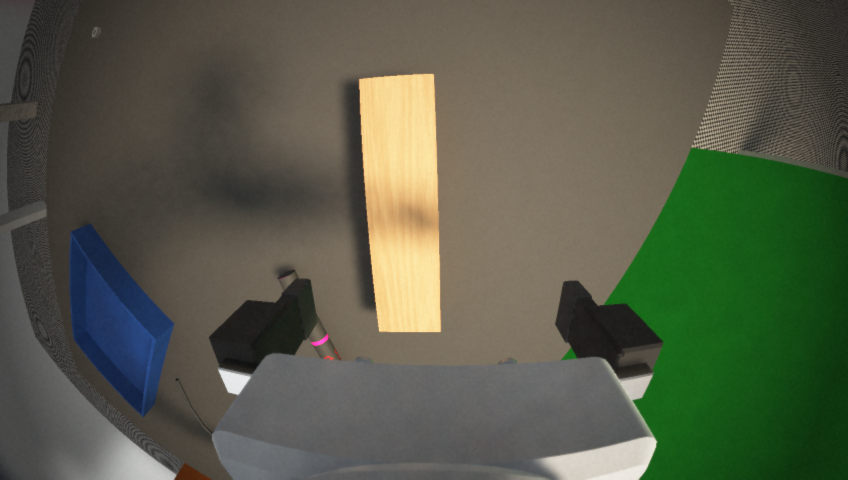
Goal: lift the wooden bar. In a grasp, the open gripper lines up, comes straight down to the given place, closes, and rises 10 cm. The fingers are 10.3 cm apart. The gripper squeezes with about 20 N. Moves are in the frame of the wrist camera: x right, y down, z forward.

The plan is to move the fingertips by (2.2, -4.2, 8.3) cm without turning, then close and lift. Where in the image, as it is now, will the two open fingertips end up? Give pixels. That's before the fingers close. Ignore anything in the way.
(387, 216) and (539, 217)

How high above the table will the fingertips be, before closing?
1.4 cm

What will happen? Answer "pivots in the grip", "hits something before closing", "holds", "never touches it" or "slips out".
hits something before closing

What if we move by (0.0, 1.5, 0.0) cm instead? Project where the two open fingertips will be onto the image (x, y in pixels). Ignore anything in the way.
(316, 334) and (556, 337)

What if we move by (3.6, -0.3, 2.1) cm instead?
(401, 288) and (603, 285)
